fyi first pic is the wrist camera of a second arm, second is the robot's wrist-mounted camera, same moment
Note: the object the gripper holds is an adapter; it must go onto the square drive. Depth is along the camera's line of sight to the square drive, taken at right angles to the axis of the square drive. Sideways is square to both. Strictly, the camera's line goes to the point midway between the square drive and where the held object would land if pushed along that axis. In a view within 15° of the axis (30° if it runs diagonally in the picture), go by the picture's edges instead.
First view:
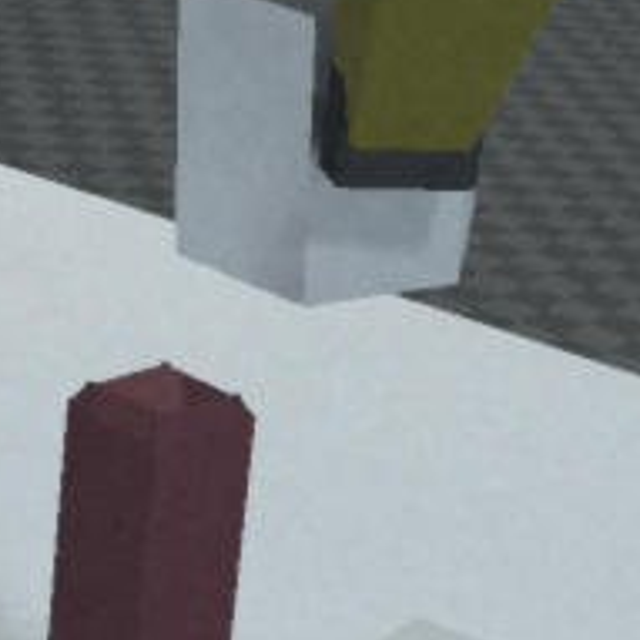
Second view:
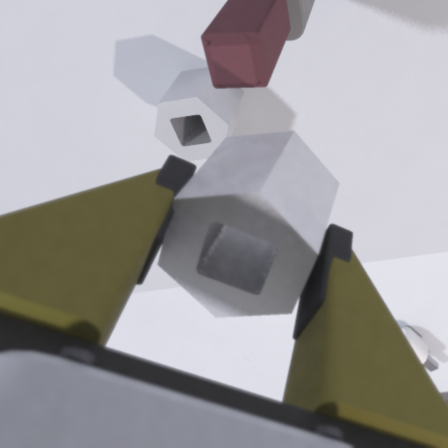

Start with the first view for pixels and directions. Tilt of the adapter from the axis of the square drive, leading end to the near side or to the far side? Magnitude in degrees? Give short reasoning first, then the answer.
If it were straight, the adapter would be seen about 71° from end-on
It's seen about 63° from end-on
Its tail end leans 71 - 63 = 8° to the near side, so its leading end points to the far side
Final answer: Far side, 8 degrees
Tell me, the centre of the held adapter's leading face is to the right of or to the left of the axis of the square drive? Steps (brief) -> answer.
Leading end at (327, 233), square drive at (163, 388)
Gap along the axis ≈ 8.4 mm
Pushed straight on, it lands at (318, 312)
Its miss has a component of 145.4 px right
Scale that way ≈ 10.51 px/mm
Offset = 145.4 / 10.51 = 13.8 mm
Final answer: Right
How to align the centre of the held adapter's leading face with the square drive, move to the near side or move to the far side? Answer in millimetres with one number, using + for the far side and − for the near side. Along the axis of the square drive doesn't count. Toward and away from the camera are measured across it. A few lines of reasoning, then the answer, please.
The first view: leading end at (327, 233), square drive at (163, 388)
The second view: leading end at (273, 187), square drive at (233, 65)
Let g be the gap along the axis, d the offset away from the first view's camera, and s the offset to the right in the first view
s ≈ 13.8 mm
In the first view it looks 16.7 mm out along the axis: 0.92 g + 0.38 d - 0.01 s = 16.7
In the second view it looks 21.0 mm across the axis (right is positive): 0.98 d - 0.18 s = 21.0
Solving: g = 8.4 mm, d = 24.0 mm
Final answer: -24.0
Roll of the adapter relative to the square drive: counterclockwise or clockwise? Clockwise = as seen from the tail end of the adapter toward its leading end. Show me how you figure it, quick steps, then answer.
Across its leading end, its midline runs from (185, 254) to (464, 213)
Matched to the square drive, that would run from (220, 281) to (427, 189)
So it's rolled about 25° clockwise
Final answer: Clockwise
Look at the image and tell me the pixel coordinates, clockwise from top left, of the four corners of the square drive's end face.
(81, 381), (165, 358), (245, 395), (161, 420)
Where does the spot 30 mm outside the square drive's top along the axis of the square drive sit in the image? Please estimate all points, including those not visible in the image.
(194, 69)
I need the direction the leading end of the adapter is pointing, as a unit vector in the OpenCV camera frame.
[-0.06, 0.88, 0.47]
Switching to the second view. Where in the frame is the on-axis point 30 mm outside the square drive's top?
(193, 136)
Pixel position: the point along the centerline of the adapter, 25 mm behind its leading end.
(242, 247)
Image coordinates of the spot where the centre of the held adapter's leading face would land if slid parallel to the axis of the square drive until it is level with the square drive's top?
(279, 167)
